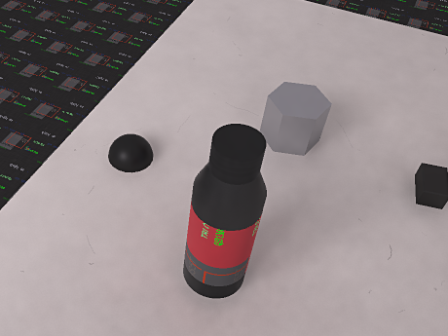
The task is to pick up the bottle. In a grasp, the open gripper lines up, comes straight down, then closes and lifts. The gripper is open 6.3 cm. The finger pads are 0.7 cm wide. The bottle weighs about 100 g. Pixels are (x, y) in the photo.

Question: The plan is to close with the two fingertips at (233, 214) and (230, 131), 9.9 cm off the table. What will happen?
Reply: It's held firmly, and lifts cleanly.
